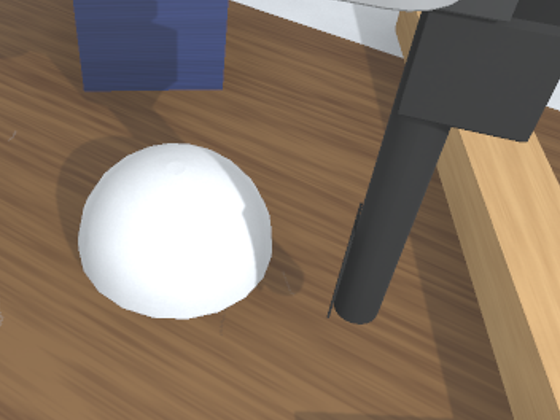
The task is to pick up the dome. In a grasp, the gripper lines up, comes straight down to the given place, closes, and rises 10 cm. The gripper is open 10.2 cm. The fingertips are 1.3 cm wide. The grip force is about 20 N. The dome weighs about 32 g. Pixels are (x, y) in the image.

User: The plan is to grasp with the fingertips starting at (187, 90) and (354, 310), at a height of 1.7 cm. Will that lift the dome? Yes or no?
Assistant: No
